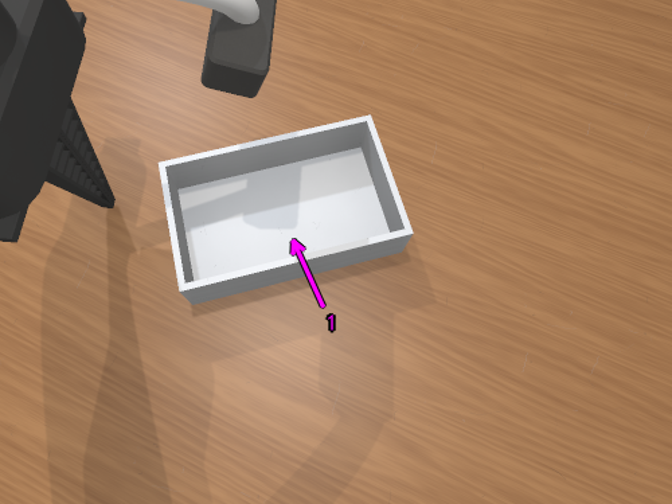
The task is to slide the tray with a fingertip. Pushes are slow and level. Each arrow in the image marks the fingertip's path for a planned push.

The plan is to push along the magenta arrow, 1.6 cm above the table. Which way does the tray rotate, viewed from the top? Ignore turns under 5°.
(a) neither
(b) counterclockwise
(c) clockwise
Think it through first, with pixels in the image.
The push goes from [322, 305] to [293, 241].
In the image, it goes mostly up.
The center of mass is at [283, 211].
The push's line passes through the center of mass.
Pushing up, through the center of mass, slides it with almost no turn.
Answer: a
